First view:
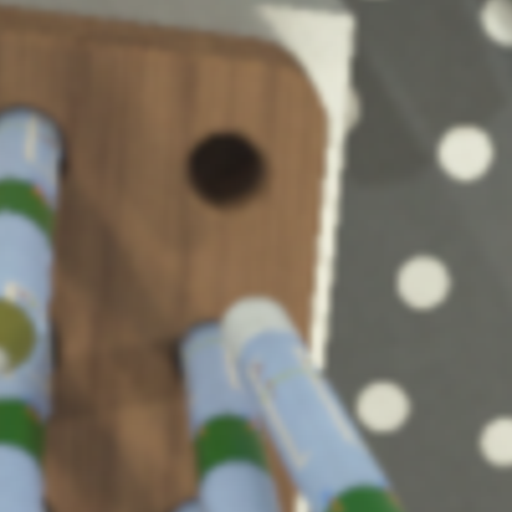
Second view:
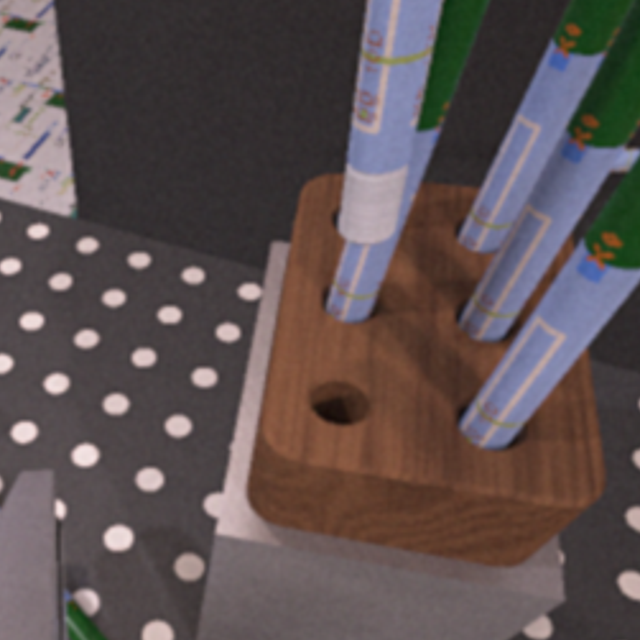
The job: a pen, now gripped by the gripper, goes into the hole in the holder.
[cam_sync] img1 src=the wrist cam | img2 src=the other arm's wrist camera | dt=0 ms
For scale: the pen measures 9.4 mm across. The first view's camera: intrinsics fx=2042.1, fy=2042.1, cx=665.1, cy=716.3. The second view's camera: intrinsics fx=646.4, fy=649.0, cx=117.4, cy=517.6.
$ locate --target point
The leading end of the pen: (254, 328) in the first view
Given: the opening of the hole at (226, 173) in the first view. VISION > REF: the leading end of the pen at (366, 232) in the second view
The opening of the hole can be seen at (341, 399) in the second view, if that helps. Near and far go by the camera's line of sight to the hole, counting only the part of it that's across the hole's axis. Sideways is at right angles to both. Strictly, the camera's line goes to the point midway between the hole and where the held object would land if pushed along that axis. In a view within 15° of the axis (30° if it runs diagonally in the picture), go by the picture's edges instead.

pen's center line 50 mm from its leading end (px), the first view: (336, 476)
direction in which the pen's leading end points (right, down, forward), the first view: [-0.36, -0.50, 0.79]
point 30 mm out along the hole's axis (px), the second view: (389, 276)
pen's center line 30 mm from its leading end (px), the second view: (399, 32)
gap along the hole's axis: 0.026 m
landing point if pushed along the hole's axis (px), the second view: (330, 341)
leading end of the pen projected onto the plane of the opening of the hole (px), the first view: (242, 280)
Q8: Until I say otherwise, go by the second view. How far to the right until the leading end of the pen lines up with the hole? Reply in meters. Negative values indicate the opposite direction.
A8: 0.006
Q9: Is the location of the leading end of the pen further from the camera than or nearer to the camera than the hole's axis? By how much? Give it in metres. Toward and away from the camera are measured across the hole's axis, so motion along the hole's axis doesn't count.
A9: further, 0.015 m
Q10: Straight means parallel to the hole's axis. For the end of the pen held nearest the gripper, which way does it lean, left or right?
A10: left
